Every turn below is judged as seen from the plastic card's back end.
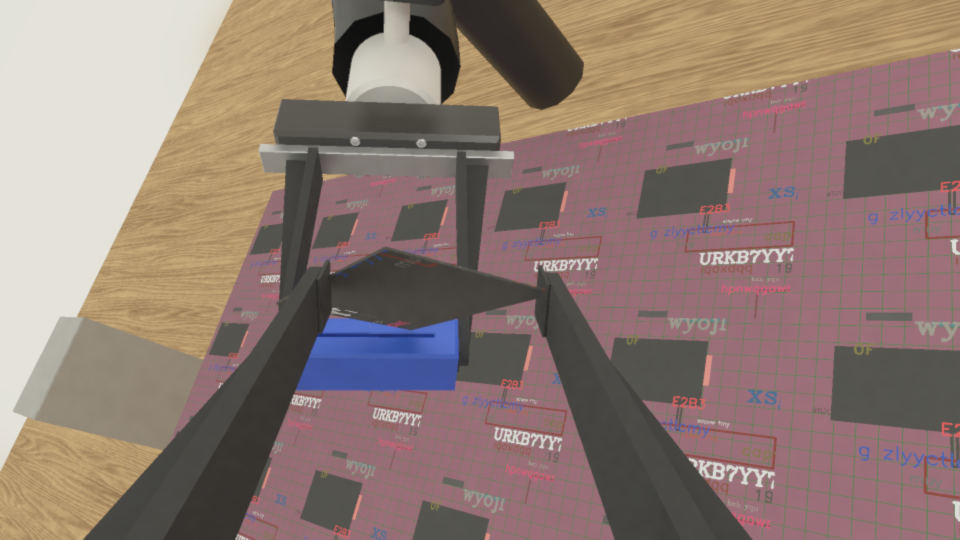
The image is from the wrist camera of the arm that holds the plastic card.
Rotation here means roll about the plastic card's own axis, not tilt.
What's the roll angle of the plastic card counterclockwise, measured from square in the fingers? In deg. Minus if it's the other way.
-5
